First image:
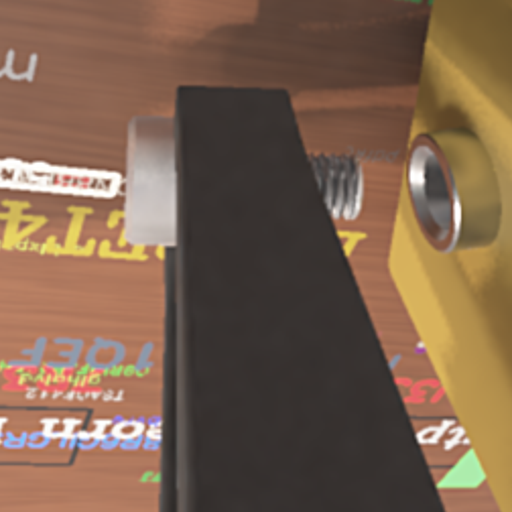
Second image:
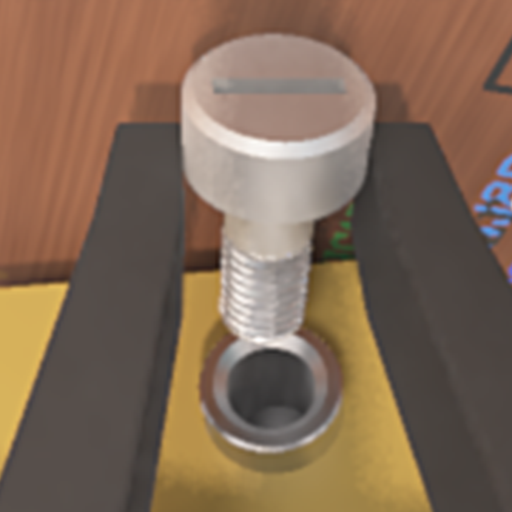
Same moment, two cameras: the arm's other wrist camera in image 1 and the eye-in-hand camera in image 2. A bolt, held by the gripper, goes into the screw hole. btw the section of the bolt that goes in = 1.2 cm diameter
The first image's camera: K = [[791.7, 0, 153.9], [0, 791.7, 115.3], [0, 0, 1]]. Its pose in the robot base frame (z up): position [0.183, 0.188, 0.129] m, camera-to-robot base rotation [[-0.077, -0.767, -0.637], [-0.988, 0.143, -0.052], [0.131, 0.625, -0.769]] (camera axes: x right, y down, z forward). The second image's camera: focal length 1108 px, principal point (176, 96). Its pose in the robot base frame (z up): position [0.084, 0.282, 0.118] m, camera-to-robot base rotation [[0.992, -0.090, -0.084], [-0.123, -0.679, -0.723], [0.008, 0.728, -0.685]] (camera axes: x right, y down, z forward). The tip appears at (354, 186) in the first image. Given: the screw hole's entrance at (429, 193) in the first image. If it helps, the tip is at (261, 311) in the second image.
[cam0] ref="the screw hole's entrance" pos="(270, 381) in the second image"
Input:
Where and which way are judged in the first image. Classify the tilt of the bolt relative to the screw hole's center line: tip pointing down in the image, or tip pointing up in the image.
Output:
down
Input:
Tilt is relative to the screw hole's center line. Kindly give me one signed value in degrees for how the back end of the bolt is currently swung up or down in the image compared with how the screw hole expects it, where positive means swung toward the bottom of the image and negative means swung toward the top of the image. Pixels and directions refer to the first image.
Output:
-10°
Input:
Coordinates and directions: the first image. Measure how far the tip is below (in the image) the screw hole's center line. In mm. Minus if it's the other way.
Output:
-3.1
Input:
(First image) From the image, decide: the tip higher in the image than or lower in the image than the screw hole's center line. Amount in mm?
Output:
higher, 3.1 mm
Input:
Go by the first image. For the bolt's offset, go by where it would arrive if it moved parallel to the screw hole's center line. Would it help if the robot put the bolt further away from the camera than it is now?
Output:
No
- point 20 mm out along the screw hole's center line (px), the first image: (318, 210)
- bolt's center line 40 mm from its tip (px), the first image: (130, 179)
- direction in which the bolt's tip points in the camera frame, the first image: [1.00, 0.04, 0.03]
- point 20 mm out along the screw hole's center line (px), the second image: (260, 307)
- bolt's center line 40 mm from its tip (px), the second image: (278, 90)
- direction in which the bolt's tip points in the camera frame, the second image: [0.00, 0.77, 0.63]
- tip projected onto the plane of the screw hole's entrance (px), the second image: (267, 355)
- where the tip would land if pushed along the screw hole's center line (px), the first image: (420, 176)
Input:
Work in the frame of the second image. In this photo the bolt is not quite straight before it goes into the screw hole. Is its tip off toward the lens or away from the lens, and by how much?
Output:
Toward the lens, 7°
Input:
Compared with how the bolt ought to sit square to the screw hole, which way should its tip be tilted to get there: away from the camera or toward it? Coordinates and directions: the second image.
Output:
Away from the camera
